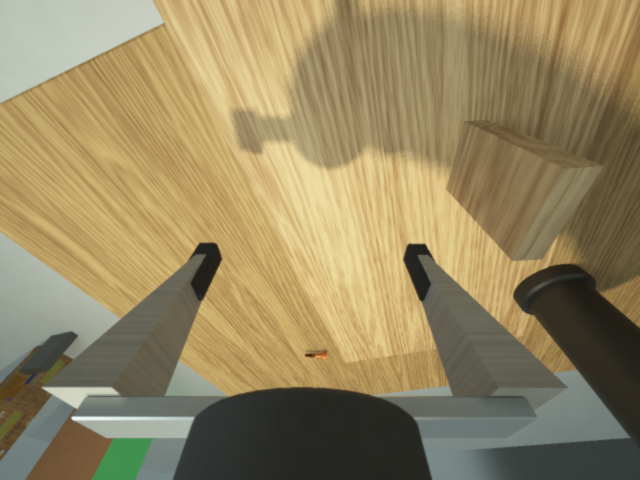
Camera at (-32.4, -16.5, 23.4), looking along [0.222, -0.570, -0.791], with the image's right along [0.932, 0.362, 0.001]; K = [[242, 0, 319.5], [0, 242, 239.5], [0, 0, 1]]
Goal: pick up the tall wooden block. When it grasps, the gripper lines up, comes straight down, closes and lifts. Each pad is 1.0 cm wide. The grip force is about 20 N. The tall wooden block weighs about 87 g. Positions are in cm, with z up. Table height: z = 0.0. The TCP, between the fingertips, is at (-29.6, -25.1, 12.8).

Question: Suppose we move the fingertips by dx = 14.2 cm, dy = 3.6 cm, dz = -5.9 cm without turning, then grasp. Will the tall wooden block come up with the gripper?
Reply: Yes.
